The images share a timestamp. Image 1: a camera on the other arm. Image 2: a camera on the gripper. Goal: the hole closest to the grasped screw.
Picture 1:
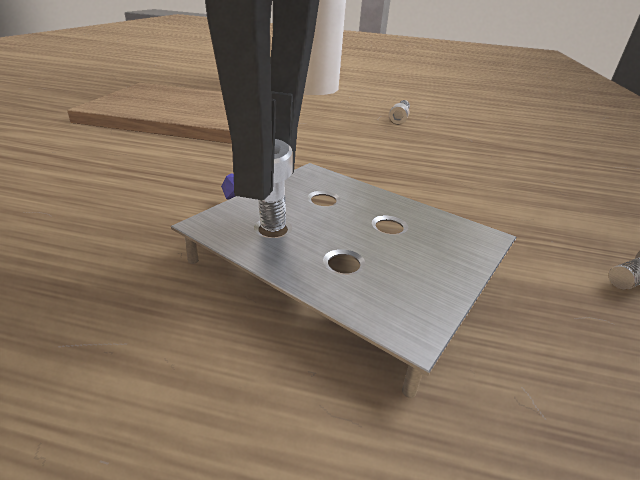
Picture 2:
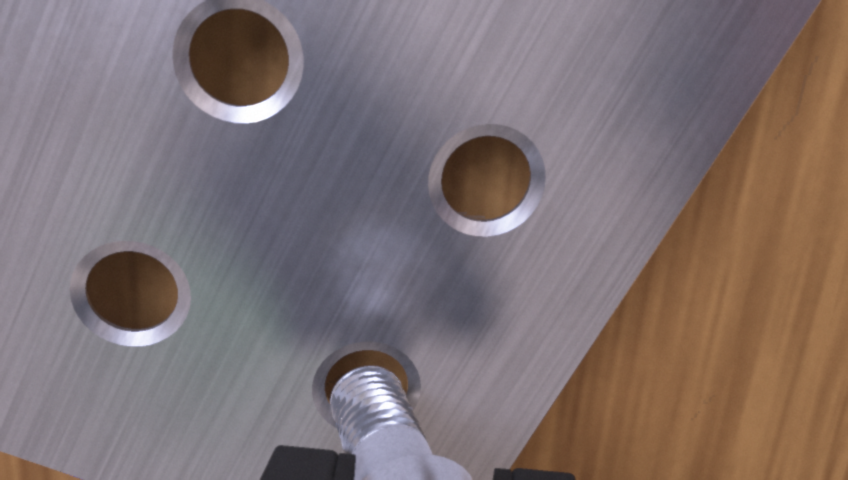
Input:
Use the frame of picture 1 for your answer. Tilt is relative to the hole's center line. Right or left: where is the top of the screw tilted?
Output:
left
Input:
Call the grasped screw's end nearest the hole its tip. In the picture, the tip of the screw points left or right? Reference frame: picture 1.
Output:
right
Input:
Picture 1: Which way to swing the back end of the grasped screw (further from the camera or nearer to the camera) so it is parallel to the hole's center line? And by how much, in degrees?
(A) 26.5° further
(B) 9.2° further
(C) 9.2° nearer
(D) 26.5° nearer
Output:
B
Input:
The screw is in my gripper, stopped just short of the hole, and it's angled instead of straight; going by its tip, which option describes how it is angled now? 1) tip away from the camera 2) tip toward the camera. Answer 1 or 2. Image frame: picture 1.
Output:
1
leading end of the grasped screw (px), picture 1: [273, 223]
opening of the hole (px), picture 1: [273, 227]
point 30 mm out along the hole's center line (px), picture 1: [272, 166]
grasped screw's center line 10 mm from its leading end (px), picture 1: [272, 206]
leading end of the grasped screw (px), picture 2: [366, 396]
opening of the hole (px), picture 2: [366, 389]
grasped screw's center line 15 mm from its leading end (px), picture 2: [387, 452]
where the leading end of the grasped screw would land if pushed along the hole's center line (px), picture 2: [365, 389]
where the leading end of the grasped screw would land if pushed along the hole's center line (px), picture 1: [273, 227]
